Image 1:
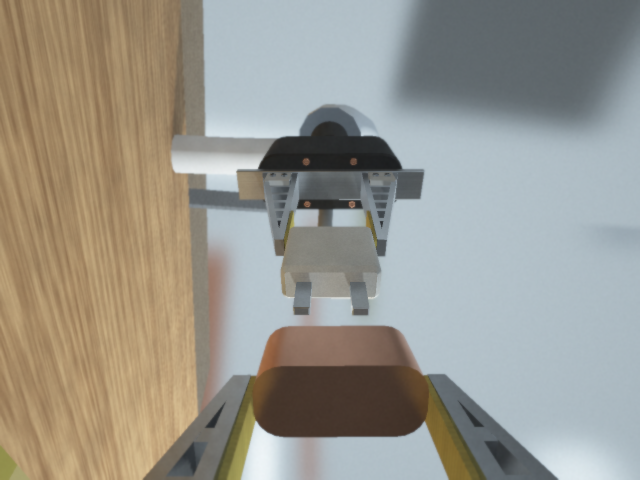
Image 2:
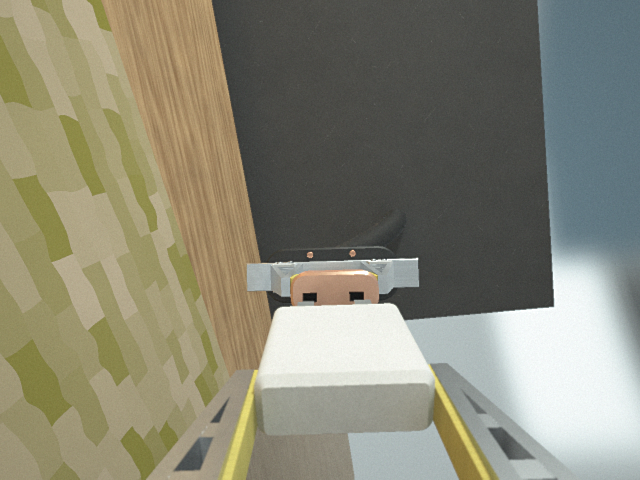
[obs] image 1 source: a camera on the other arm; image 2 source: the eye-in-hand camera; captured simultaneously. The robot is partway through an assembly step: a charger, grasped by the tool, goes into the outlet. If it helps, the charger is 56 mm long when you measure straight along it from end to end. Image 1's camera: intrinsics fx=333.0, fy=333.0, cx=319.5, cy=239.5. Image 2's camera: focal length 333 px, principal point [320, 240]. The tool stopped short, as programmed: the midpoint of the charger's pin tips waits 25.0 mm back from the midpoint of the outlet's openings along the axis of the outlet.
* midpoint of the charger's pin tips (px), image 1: [331, 312]
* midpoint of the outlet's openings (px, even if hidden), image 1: [333, 348]
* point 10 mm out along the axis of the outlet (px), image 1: [332, 331]
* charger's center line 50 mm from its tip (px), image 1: [330, 245]
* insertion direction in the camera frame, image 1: [0.00, 0.22, -0.98]
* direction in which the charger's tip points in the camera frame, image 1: [-0.02, 0.48, -0.88]
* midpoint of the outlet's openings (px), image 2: [333, 296]
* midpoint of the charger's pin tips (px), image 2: [334, 304]
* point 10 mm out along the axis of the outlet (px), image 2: [333, 299]
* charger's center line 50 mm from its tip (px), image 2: [343, 390]
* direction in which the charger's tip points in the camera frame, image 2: [-0.01, -0.23, 0.97]
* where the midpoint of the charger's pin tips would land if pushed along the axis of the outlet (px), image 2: [333, 296]
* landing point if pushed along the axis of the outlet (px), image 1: [333, 347]

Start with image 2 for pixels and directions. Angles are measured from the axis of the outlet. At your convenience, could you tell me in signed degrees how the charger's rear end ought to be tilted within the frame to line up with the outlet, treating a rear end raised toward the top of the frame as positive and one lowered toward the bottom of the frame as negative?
+16.2°

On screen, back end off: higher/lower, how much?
Lower, 16.2°

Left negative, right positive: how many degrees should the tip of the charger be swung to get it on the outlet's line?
1.7°

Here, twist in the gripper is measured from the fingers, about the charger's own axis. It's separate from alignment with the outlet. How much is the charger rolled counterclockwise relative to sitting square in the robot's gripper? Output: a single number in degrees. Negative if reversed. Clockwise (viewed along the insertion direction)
0.0

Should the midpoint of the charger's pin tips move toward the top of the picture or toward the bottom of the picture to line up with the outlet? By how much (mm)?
0 mm
